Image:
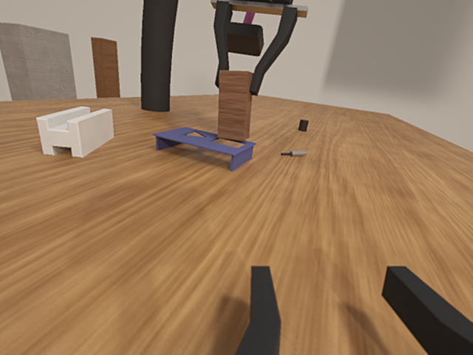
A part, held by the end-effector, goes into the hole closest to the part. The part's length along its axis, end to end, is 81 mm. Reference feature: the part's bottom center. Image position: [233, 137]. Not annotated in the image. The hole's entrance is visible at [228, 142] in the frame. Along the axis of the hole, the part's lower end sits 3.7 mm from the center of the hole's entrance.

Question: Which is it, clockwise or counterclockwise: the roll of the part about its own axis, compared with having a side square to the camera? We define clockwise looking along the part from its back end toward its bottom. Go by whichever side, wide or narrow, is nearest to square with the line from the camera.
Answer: Clockwise

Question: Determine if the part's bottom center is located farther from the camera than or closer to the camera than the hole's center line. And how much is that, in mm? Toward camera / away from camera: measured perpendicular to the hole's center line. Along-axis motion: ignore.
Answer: Unclear from this view: somewhere between 7.0 mm farther and 28.0 mm farther. A closer look or another angle would help.

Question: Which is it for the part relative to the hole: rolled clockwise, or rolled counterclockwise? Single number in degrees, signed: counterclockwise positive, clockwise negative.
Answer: 6

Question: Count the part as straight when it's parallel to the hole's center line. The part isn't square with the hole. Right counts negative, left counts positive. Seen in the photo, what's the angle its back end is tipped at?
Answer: 4°

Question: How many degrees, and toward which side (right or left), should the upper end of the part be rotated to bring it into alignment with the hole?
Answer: 4° to the right

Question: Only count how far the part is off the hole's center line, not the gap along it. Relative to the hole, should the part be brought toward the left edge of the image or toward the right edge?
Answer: It should be brought toward the left edge.

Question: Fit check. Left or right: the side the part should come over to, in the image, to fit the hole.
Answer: Left
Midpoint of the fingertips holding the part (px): [236, 90]
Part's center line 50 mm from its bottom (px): [235, 98]
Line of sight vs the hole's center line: 76°
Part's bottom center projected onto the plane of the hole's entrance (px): [233, 140]
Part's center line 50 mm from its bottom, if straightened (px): [238, 98]
